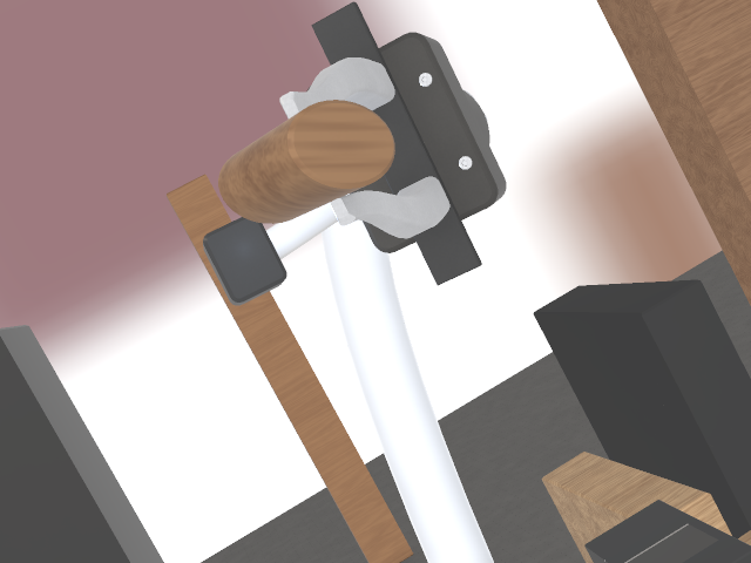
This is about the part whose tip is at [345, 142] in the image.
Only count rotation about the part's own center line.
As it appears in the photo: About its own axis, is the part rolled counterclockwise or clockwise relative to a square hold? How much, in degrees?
19.2 degrees clockwise

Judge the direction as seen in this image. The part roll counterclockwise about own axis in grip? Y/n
no
